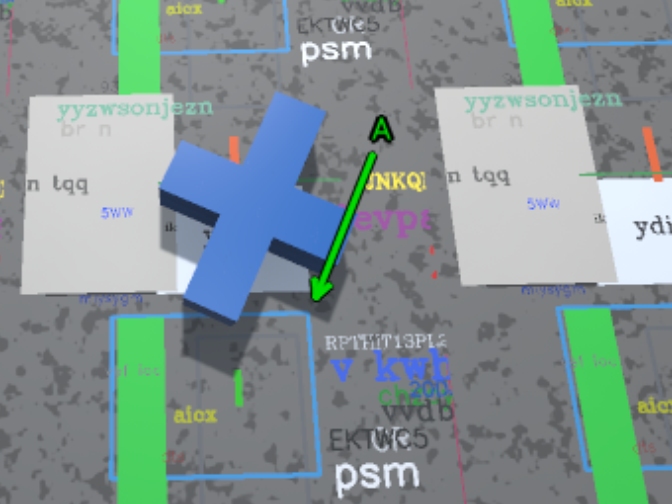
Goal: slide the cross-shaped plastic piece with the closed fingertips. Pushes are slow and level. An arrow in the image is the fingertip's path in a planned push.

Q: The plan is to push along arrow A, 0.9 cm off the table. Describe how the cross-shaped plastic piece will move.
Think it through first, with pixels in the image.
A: The push goes from (372, 155) to (316, 297).
In the image, it goes mostly down.
The center of mass is at (253, 209).
The push's line passes right of the center of mass.
Pushing down, right of the center of mass, turns it clockwise.
Answer: It slides, and turns clockwise by about 45° (seen from above).
